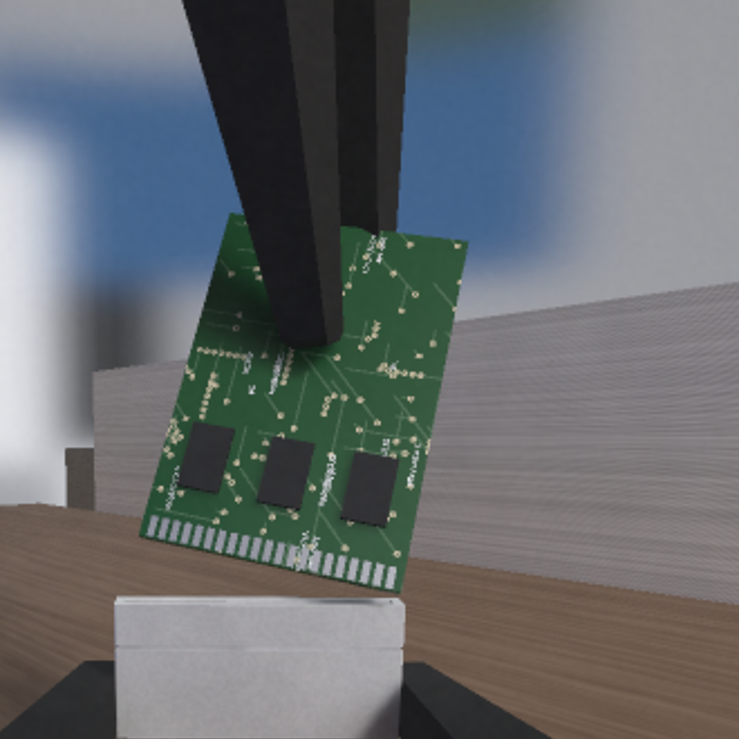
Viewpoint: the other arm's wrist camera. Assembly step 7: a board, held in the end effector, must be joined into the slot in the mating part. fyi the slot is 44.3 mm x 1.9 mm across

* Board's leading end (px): [264, 564]
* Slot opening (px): [258, 601]
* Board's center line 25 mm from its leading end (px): [297, 426]
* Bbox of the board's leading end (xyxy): [139, 536, 399, 595]
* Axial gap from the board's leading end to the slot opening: 6.2 mm
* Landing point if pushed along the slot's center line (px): [264, 601]
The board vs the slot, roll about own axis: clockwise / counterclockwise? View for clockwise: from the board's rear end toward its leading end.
Clockwise
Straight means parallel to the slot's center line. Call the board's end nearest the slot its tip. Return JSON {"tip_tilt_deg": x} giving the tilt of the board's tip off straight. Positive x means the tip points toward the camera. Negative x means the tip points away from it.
{"tip_tilt_deg": 23.8}
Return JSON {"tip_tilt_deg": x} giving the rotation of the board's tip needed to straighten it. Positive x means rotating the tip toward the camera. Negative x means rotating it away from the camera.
{"tip_tilt_deg": -23.8}
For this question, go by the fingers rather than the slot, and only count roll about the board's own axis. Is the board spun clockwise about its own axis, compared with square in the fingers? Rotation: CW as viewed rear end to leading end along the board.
No
